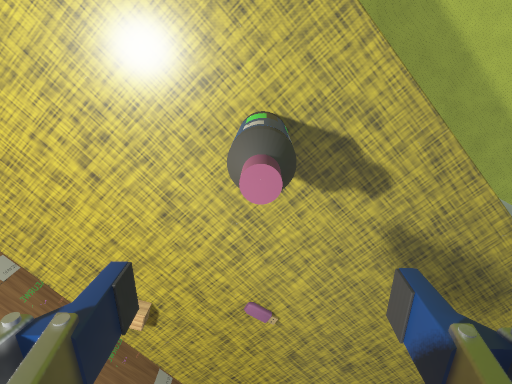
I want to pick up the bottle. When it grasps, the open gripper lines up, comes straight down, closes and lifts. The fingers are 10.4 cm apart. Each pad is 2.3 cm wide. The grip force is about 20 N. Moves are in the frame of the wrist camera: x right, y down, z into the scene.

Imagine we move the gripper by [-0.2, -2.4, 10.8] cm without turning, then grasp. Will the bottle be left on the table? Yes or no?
Yes
